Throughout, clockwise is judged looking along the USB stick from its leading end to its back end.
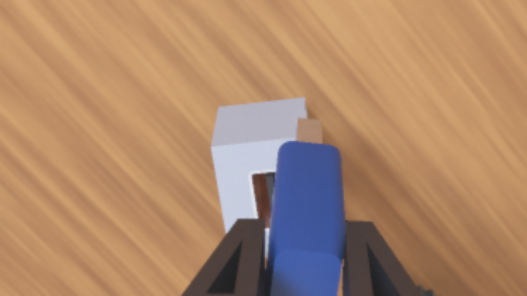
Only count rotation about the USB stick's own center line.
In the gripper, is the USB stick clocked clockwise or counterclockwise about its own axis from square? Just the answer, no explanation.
Counterclockwise
